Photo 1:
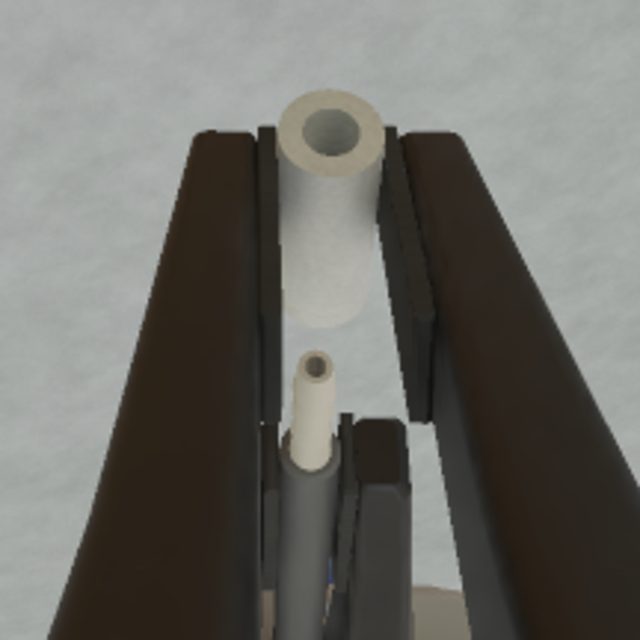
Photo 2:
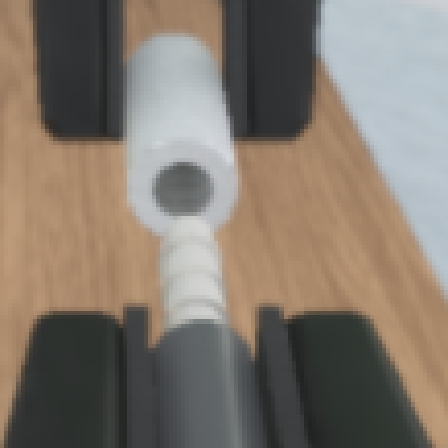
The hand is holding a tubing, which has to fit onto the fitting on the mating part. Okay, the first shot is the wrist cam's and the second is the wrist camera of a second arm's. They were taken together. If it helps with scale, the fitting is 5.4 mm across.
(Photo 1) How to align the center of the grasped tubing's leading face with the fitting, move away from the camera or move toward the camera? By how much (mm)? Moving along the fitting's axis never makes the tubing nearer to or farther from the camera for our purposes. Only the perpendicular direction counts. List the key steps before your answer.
Photo 1: leading end at [321, 285], fitting at [315, 366]
Photo 2: leading end at [182, 190], fitting at [188, 237]
Let g be the gap along the axis, d the offset away from photo 1's camera, and s the offset to the right in photo 1
s ≈ 0.0 mm
In photo 1 it looks 8.7 mm out along the axis: 0.46 g + 0.89 d = 8.7
In photo 2 it looks 4.4 mm out along the axis: 0.43 g - 0.9 d - 0.01 s = 4.4
Solving: g = 14.7 mm, d = 2.2 mm
Final answer: toward, 2.2 mm
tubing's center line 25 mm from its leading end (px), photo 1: [329, 156]
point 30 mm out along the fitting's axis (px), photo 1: [324, 228]
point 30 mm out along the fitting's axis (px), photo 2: [174, 109]
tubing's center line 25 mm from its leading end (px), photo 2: [173, 94]
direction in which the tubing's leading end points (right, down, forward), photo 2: [0.00, 0.26, -0.97]
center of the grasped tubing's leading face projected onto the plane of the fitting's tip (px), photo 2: [190, 259]
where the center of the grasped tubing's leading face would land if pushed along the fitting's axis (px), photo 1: [316, 349]
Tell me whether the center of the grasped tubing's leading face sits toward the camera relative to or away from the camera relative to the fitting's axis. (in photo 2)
away
